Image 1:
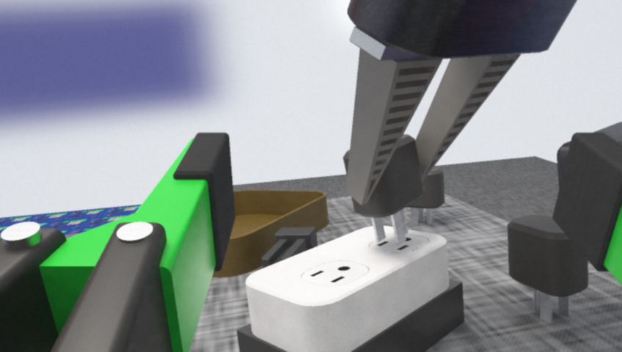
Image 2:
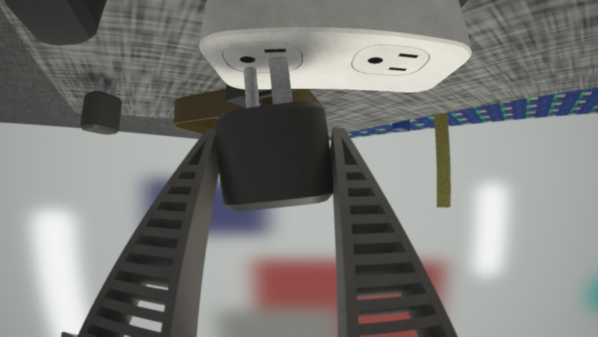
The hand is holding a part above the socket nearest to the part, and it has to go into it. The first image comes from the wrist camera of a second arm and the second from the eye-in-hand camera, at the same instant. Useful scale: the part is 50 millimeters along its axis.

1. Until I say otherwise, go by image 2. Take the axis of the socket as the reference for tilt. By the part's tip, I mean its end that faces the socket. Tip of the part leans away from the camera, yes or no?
No
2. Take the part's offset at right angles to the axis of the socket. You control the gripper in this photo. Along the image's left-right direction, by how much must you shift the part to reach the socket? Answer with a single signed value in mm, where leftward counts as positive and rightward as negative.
+1.0 mm
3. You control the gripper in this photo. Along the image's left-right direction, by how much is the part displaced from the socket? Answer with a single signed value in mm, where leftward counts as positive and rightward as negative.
-1.0 mm
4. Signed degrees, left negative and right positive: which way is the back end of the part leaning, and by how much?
+7°
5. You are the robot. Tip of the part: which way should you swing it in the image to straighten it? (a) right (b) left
a
